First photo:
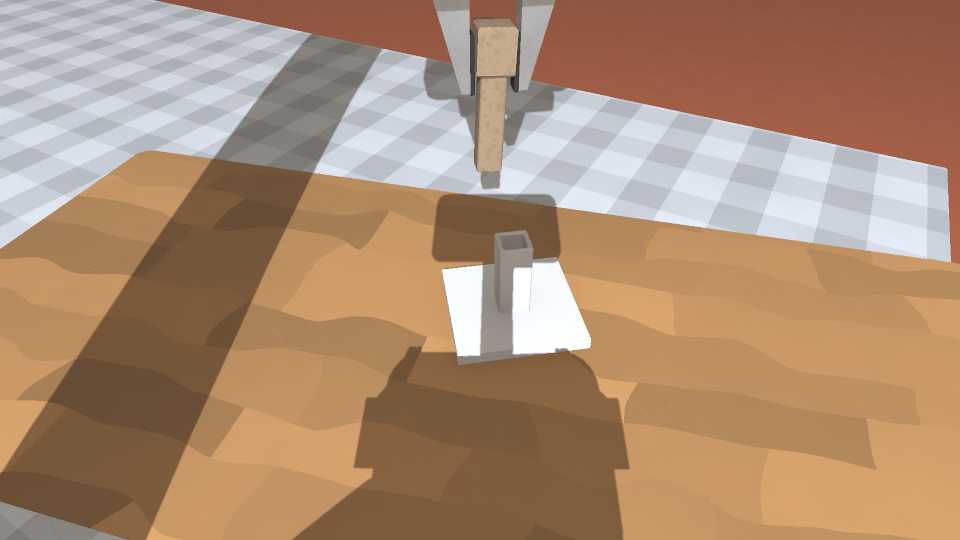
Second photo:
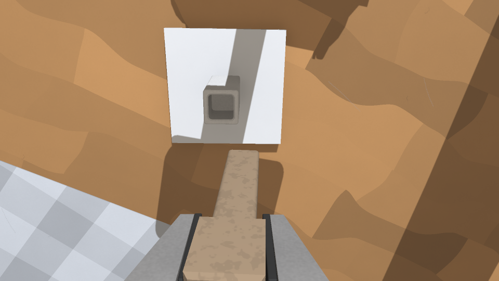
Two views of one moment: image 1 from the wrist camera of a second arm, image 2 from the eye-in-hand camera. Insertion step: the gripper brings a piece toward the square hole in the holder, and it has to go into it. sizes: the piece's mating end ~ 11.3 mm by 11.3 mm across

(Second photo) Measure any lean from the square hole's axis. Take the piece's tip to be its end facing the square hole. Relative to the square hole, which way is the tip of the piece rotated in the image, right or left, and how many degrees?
Right, 3 degrees

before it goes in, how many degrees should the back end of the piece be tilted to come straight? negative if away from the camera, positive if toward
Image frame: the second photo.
+3°

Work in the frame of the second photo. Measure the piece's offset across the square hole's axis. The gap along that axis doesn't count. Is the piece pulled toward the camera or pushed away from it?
pushed

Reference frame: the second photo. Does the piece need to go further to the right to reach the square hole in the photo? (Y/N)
N

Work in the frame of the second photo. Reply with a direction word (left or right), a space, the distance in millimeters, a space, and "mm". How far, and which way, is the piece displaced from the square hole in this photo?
right 12 mm
